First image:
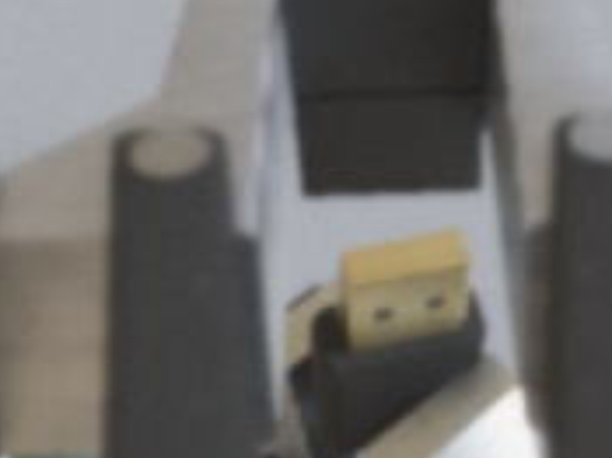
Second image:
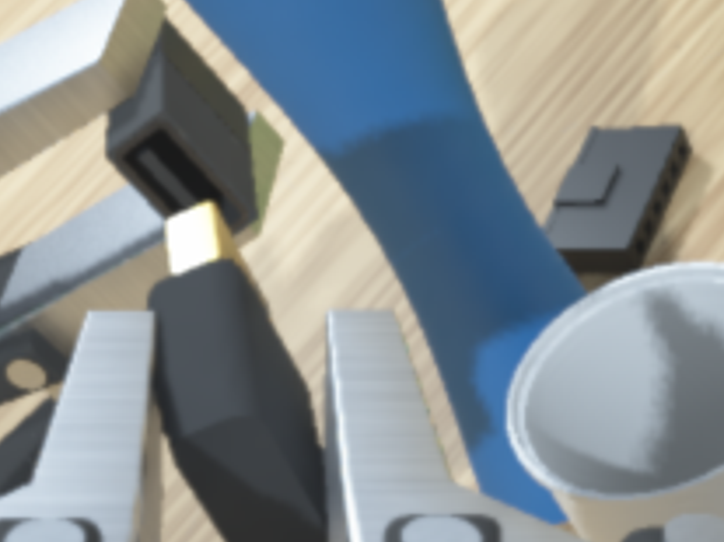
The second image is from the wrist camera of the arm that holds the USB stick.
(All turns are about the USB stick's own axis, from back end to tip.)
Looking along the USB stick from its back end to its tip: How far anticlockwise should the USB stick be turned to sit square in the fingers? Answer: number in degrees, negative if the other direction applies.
-24

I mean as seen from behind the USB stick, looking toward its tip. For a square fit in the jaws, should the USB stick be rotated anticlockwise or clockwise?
Clockwise

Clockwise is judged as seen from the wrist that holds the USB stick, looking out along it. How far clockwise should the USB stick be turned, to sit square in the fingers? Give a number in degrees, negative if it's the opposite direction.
24
